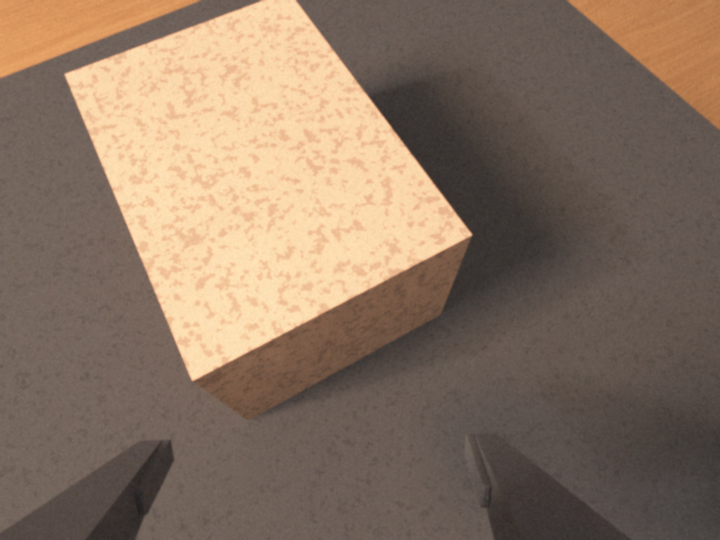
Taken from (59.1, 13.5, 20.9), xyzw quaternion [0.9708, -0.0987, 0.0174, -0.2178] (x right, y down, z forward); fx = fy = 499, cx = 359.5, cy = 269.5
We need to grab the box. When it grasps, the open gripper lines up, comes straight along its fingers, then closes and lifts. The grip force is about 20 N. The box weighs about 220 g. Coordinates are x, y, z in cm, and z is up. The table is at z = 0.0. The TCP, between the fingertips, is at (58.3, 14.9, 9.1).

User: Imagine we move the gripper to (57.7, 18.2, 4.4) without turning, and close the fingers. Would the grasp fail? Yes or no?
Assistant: Yes
